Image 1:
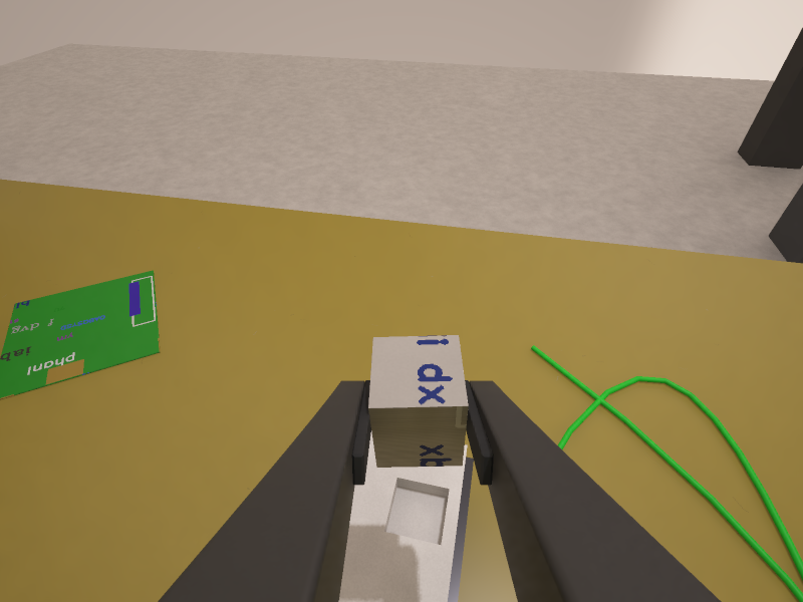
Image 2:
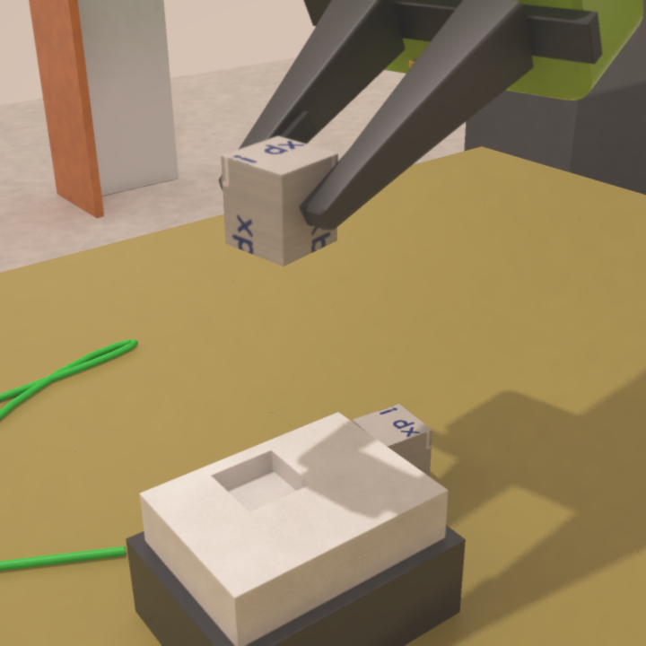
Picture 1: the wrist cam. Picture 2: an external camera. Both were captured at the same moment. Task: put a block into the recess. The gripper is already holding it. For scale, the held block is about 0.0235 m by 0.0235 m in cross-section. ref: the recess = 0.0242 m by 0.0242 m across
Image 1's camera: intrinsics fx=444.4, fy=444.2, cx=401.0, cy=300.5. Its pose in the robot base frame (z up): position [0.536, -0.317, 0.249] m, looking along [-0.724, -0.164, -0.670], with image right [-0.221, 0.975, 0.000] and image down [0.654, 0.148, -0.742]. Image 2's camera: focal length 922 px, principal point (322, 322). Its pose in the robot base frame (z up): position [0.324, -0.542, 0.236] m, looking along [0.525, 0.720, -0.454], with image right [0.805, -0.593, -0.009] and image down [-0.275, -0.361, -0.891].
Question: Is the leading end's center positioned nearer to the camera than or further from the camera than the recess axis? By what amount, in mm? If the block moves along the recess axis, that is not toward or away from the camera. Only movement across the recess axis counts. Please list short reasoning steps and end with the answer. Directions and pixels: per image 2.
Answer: Image 2: leading end at (281, 242), recess at (260, 479)
Image 1: leading end at (418, 429), recess at (417, 509)
Let g be the gap along the axis, d the offset away from image 2's camera, and s the offset to the right in image 2
s ≈ 9.4 mm
In image 2 it looks 69.1 mm out along the axis: 0.8 g + 0.59 d - 0.01 s = 69.1
In image 1 it looks 21.2 mm out along the axis: 0.39 g - 0.59 d - 0.7 s = 21.2
Solving: g = 81.5 mm, d = 6.8 mm
=> 6.8 mm further

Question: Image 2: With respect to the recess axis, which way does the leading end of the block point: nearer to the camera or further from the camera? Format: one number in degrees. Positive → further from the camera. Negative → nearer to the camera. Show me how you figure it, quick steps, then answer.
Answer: If it were straight, the block would be seen about 68° from end-on
It's seen about 66° from end-on
Its rear end leans 68 - 66 = 2° nearer to the camera, so its leading end points further from the camera
=> 2

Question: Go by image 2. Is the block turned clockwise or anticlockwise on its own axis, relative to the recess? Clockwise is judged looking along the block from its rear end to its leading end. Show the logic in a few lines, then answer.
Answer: Across its leading end, its midline runs from (253, 231) to (311, 253)
Matched to the recess, that would run from (260, 229) to (304, 256)
So it's rolled about 13° anticlockwise
=> anticlockwise
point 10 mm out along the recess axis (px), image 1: (418, 499)
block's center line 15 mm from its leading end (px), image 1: (417, 398)
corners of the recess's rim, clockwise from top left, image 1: (397, 477), (449, 488), (441, 545), (384, 531)
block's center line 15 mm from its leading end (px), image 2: (280, 195)
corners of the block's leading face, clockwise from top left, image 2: (225, 243), (279, 220), (337, 241), (283, 266)
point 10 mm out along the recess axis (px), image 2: (259, 454)
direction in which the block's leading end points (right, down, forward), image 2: [0.00, 0.87, 0.49]
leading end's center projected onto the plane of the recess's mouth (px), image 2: (288, 467)
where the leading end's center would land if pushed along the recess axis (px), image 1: (413, 536)

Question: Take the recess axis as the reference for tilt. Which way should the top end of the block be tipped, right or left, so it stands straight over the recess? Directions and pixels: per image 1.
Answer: It should be tipped right.
